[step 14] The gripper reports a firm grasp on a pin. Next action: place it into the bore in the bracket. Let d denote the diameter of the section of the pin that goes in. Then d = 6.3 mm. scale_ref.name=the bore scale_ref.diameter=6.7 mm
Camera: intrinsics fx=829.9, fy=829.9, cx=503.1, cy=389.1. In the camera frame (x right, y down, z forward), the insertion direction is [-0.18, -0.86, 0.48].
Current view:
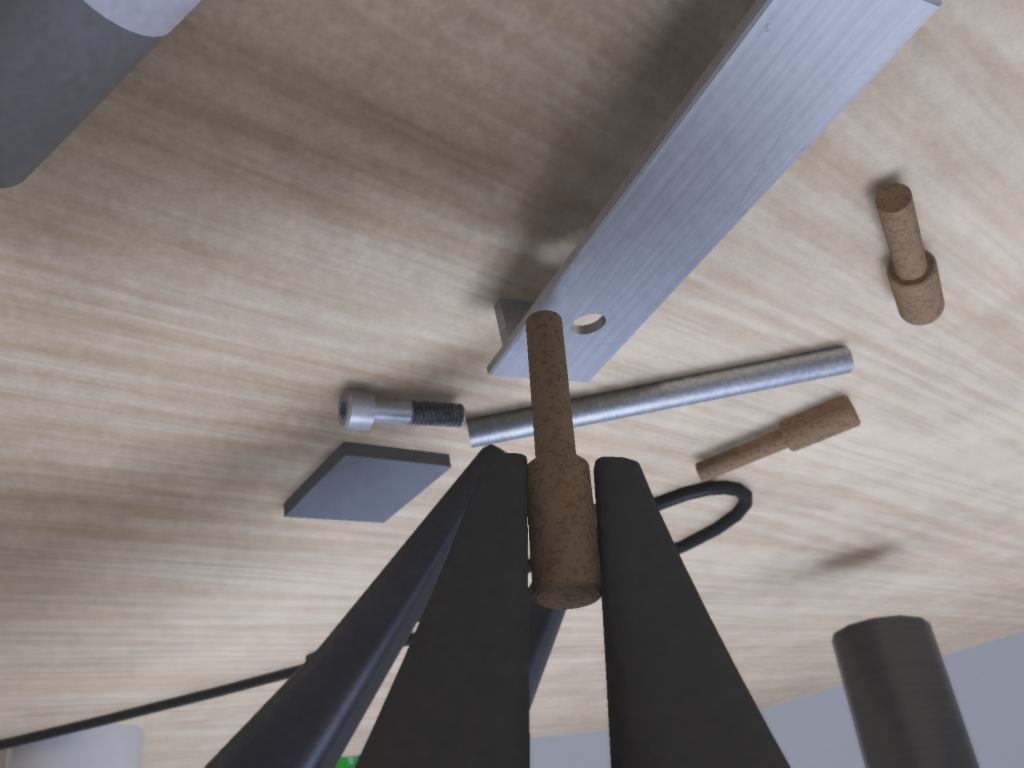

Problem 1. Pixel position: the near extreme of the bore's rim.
(586, 314)
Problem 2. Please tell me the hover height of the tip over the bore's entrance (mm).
3.7
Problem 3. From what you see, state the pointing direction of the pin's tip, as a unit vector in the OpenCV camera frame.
[-0.04, -0.82, 0.57]
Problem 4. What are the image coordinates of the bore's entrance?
(588, 324)
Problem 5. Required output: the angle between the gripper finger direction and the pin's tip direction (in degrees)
6.2
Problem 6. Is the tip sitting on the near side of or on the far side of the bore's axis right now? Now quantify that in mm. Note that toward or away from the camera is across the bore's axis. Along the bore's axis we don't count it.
10.7 mm to the near side
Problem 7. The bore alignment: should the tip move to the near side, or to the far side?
Far side
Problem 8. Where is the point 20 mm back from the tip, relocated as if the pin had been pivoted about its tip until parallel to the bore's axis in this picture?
(569, 423)
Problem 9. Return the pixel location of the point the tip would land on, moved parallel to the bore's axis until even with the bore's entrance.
(539, 304)
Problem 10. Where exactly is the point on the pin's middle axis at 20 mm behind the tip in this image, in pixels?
(552, 419)
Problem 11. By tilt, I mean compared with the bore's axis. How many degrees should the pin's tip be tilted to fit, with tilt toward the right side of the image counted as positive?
-6.8°
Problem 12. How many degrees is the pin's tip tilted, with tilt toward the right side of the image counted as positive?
6.8°
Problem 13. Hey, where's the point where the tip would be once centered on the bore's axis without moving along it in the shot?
(593, 341)
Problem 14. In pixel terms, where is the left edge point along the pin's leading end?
(526, 325)
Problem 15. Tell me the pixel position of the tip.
(543, 322)
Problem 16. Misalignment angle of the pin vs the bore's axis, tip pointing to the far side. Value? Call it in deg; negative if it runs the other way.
7.5
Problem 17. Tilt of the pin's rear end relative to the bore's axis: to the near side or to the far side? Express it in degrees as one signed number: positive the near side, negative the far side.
7.5
